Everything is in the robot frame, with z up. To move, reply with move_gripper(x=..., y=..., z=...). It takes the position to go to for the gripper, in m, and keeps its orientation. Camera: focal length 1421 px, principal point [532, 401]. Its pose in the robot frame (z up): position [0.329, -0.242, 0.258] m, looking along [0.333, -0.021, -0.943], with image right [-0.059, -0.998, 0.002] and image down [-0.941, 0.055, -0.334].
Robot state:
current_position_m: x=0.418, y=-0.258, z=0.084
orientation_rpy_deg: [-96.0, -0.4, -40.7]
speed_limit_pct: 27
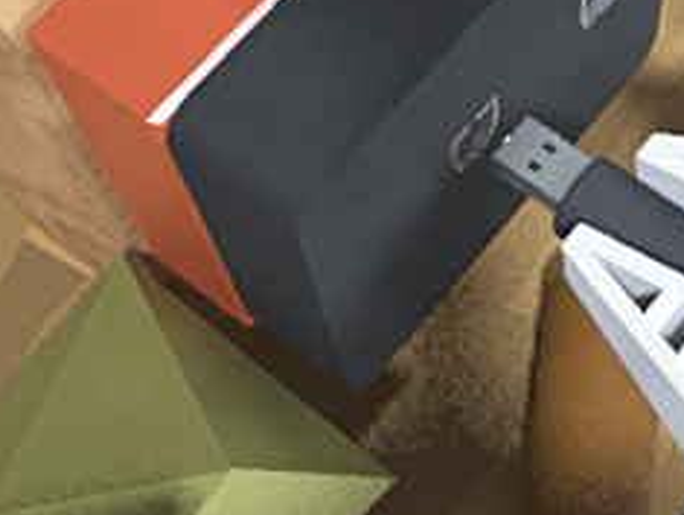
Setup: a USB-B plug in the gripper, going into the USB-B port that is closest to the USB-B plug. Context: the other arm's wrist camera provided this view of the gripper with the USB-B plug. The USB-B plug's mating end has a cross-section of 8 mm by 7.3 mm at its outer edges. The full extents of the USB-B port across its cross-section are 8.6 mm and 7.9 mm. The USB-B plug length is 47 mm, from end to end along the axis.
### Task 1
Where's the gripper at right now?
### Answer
x=0.418, y=-0.258, z=0.084
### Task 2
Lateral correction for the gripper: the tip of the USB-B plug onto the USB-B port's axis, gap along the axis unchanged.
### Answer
move_gripper(x=0.418, y=-0.258, z=0.081)
